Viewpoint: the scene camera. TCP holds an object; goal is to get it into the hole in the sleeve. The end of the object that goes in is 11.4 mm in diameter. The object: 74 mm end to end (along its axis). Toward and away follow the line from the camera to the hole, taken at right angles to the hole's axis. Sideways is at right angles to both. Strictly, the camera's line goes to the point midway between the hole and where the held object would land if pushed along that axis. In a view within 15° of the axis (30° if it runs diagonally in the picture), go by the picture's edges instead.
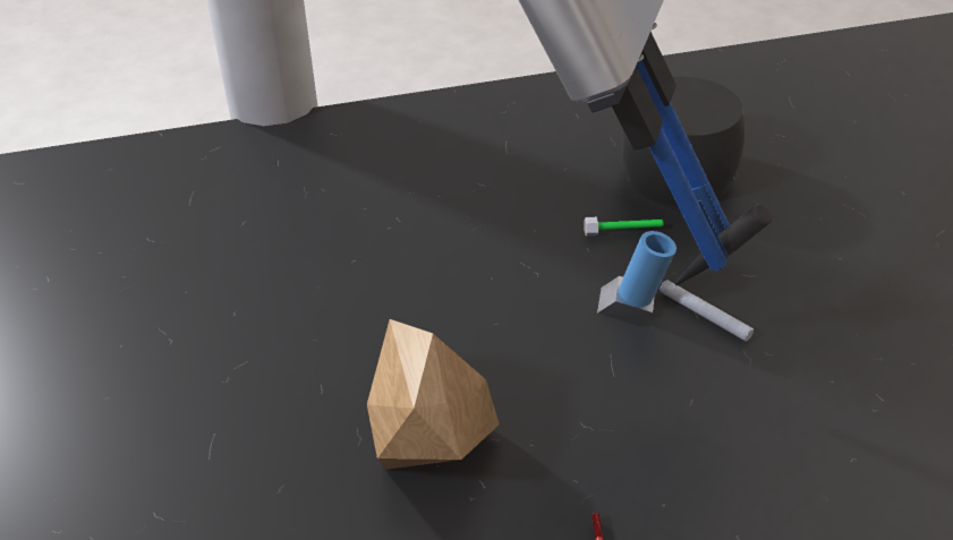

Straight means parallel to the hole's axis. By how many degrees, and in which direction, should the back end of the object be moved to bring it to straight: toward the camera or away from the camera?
3°, away from the camera

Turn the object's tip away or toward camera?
toward

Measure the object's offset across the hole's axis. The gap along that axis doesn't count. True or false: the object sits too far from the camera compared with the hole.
False

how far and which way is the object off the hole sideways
19.0 mm right

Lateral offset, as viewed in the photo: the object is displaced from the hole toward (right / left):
Right

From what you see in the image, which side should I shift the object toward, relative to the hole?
The left

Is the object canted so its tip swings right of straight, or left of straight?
Left

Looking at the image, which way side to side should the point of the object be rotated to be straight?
Right

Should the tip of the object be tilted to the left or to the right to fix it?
The tip should be tilted to the right.
